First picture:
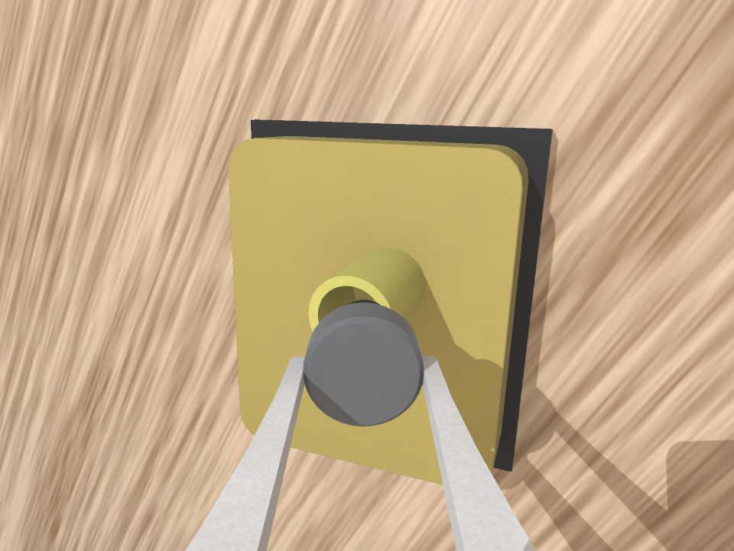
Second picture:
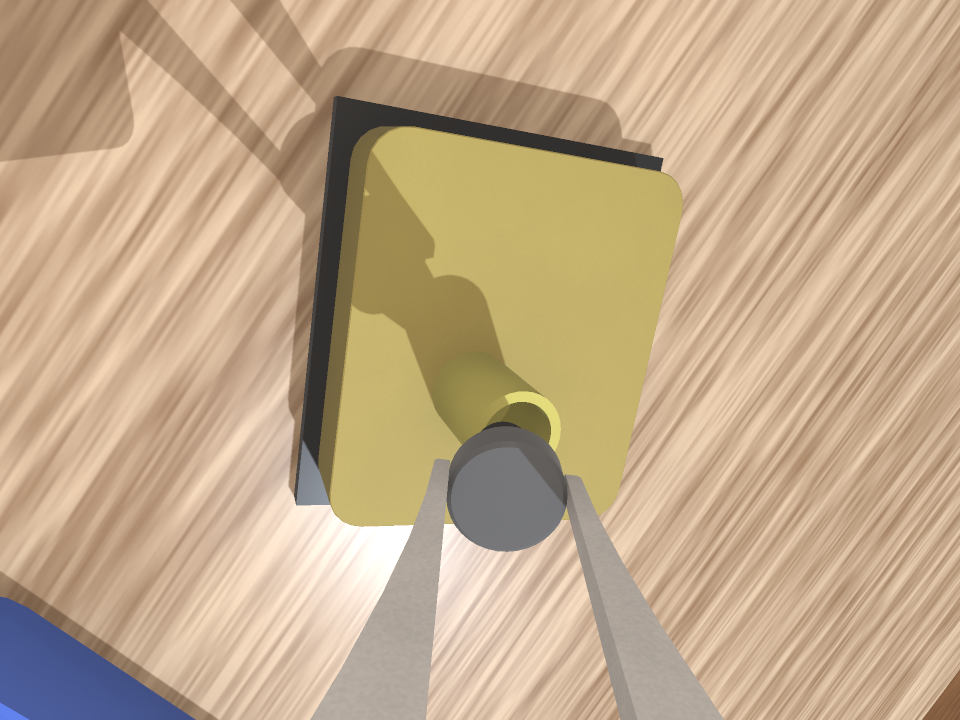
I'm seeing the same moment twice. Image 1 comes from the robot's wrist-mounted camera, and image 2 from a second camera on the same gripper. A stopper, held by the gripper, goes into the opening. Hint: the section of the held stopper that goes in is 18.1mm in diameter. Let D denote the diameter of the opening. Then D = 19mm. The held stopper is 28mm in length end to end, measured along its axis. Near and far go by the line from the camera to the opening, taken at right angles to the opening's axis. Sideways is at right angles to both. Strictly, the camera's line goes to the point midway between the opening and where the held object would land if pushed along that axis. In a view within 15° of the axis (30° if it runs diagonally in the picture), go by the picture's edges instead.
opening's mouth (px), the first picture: [349, 319]
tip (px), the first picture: [364, 325]
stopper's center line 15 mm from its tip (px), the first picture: [363, 349]
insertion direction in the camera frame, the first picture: [0.34, -0.26, 0.90]
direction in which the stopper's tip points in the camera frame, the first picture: [0.00, -0.28, 0.96]
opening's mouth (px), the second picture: [517, 436]
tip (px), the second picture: [502, 448]
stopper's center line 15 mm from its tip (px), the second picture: [504, 473]
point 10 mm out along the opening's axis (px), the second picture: [533, 453]
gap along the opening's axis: 4.7 mm
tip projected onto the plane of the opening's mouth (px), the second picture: [495, 440]
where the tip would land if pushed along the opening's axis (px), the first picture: [370, 319]

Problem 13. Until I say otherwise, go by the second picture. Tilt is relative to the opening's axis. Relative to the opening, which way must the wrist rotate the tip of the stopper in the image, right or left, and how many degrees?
Left, 13 degrees

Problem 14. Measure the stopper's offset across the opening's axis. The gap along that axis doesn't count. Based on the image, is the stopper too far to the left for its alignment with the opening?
Yes

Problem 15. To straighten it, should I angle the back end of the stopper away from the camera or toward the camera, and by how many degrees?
Away from the camera, 15 degrees

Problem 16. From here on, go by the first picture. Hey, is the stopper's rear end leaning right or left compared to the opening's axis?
right

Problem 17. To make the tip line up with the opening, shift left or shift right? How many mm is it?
5.8 mm left

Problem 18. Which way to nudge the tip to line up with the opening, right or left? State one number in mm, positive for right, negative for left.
-5.8
